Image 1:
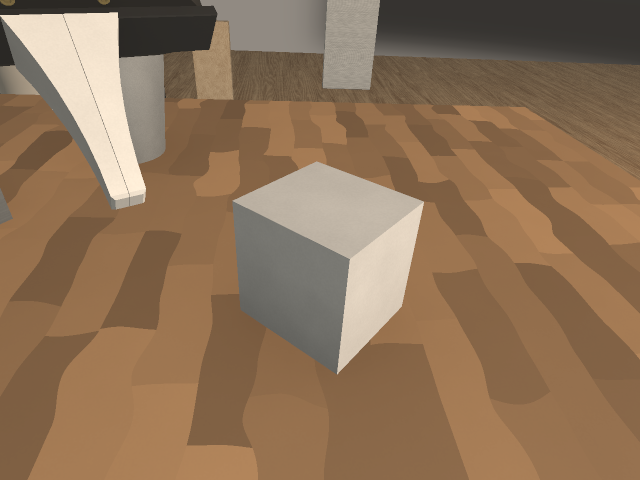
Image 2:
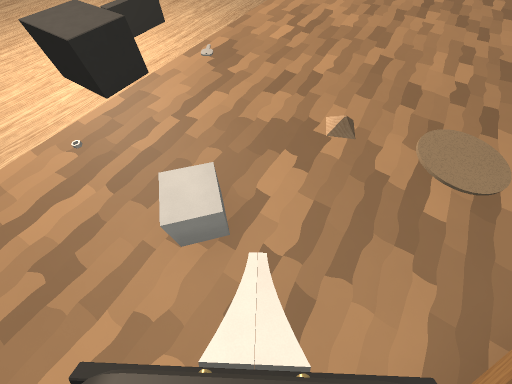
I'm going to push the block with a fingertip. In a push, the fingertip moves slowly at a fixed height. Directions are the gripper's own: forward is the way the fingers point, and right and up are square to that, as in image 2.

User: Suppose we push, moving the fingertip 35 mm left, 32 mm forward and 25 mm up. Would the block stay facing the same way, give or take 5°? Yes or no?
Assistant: No

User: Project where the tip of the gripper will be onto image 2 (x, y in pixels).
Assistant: (217, 207)

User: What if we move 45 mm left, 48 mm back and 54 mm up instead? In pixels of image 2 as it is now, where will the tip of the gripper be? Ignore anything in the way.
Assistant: (158, 225)

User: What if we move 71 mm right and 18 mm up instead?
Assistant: (357, 240)

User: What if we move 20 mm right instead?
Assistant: (284, 258)

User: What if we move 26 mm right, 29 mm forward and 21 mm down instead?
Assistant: (285, 257)

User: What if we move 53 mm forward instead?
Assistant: (258, 222)

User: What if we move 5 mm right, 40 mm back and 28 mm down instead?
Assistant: (263, 337)

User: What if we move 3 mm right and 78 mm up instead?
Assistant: (266, 153)
